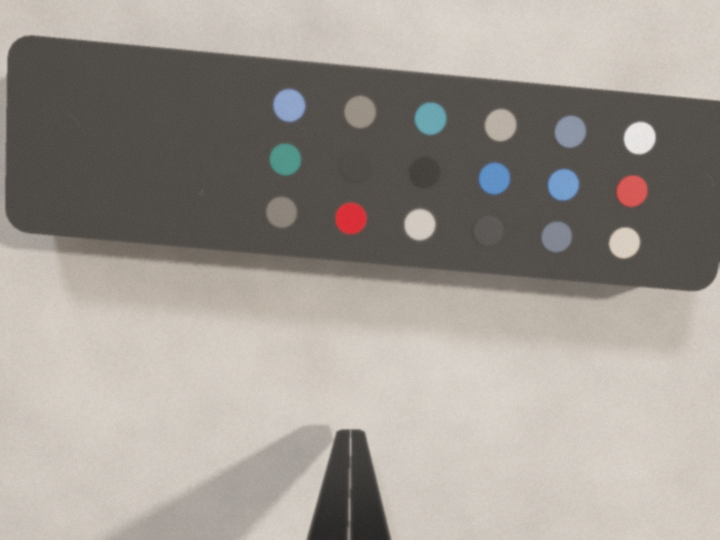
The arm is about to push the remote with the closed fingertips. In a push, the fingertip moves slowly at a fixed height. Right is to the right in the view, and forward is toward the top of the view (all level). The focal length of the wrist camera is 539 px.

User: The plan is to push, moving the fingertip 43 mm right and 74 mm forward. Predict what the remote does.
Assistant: It slides, and turns counterclockwise by about 20° (seen from above).

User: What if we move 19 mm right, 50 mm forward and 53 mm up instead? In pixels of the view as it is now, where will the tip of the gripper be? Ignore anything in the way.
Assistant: (474, 262)

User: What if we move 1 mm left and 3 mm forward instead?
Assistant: (347, 423)
